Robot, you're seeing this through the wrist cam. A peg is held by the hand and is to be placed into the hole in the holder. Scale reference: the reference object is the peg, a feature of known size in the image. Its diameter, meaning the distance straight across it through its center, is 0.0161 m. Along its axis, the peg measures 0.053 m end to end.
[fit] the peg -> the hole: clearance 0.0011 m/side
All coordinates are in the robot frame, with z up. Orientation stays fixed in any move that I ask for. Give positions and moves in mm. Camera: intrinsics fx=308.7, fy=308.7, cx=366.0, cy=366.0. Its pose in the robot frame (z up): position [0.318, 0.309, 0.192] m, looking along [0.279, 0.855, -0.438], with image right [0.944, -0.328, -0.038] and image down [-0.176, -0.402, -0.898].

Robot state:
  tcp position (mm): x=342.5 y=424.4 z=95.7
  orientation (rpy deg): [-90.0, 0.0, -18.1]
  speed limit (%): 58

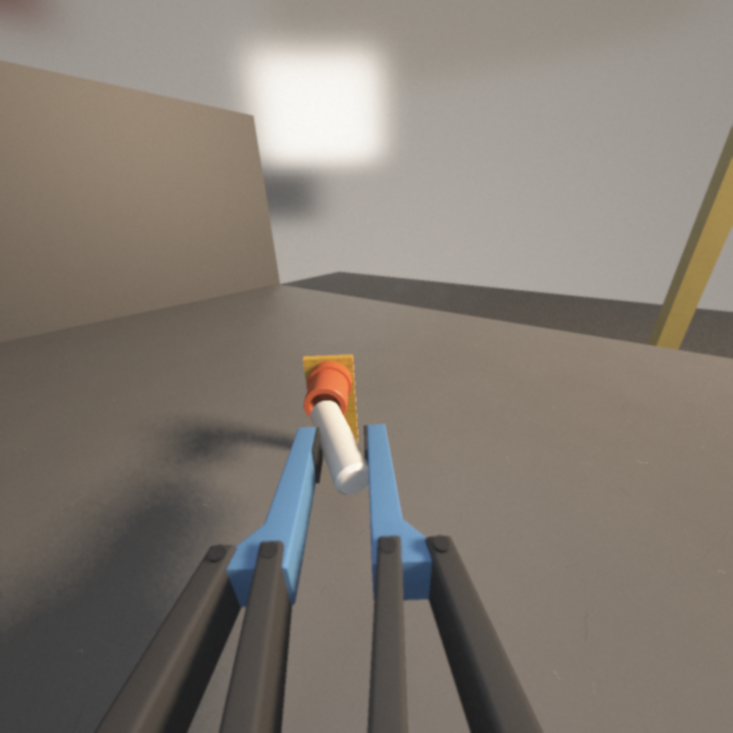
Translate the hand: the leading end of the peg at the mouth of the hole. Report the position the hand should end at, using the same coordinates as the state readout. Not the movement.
x=345.4 y=437.6 z=90.4
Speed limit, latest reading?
58%
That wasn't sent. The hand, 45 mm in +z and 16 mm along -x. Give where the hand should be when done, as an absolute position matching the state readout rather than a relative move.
x=326.5 y=424.4 z=140.7
